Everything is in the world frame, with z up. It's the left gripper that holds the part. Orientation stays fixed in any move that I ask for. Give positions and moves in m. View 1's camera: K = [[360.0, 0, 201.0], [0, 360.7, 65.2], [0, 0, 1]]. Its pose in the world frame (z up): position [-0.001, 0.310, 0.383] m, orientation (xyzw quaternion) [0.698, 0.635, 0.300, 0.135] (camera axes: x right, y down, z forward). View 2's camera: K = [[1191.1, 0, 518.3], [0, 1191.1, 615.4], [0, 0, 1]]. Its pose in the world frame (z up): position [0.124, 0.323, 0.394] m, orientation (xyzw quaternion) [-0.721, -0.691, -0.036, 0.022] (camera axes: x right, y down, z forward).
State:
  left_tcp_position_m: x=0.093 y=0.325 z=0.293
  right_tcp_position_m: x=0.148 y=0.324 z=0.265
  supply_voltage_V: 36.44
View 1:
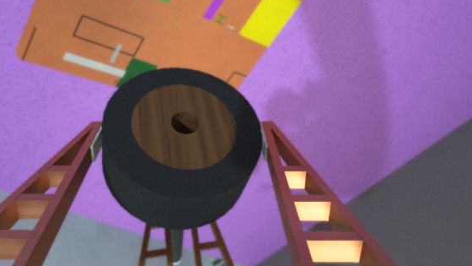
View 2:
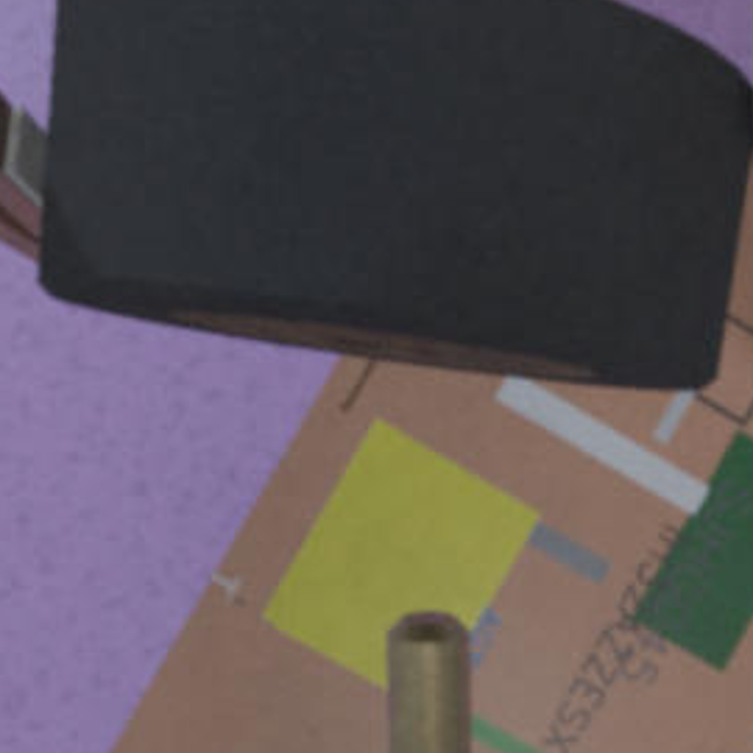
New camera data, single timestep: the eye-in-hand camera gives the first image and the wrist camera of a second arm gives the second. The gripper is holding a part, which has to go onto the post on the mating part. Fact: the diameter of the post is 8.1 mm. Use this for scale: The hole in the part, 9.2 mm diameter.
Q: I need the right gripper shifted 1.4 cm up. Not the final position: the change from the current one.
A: x=0.000 y=0.000 z=0.014
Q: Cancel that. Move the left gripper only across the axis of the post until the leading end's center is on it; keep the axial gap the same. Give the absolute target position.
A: x=0.090 y=0.328 z=0.281
